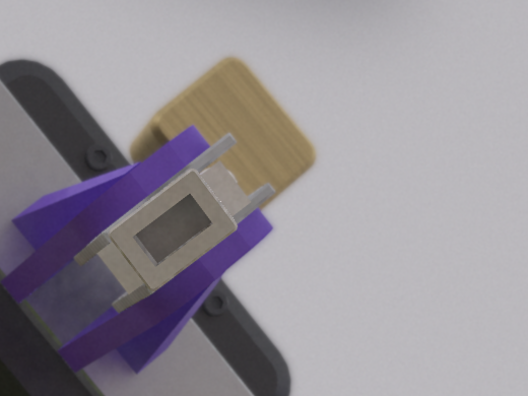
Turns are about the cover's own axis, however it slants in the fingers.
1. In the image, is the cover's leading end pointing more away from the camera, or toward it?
toward
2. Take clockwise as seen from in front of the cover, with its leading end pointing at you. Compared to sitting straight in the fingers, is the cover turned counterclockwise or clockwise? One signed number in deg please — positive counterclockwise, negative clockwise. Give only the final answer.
-1.4
